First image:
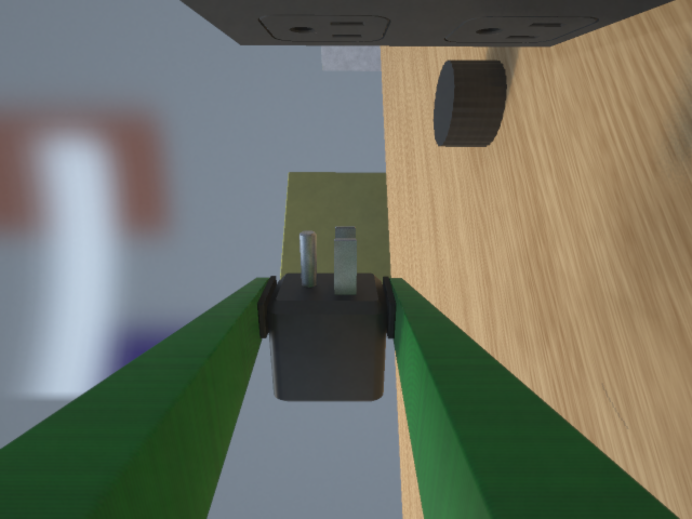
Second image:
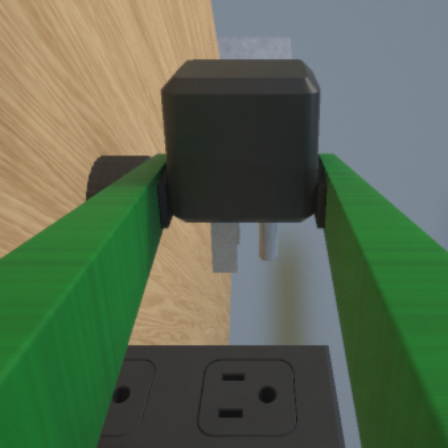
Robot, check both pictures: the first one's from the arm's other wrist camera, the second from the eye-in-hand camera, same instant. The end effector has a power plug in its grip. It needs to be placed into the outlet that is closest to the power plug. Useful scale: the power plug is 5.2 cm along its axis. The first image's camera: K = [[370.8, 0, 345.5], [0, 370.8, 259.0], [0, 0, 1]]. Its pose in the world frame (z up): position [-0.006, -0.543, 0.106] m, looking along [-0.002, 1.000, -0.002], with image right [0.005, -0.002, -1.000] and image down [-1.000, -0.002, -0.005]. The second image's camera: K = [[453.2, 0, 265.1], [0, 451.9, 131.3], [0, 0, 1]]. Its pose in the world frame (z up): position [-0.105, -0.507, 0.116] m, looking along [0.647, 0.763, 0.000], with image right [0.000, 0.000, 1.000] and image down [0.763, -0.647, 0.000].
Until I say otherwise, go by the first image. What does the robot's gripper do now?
It's lined up and straight, so slide it straight in.
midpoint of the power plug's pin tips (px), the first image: (327,232)
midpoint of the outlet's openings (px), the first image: (326,30)
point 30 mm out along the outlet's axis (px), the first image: (327,157)
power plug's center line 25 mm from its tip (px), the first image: (328,308)
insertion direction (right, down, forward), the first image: [0.01, -0.94, -0.35]
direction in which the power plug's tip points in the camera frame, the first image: [0.00, -0.94, -0.35]
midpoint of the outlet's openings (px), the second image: (247,394)
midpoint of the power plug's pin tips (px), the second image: (246,257)
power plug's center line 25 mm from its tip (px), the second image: (244,173)
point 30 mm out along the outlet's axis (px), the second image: (246,317)
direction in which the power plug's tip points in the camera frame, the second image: [0.00, 0.94, 0.34]
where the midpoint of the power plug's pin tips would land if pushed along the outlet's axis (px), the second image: (248,395)
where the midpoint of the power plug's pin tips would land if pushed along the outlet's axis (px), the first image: (325,29)
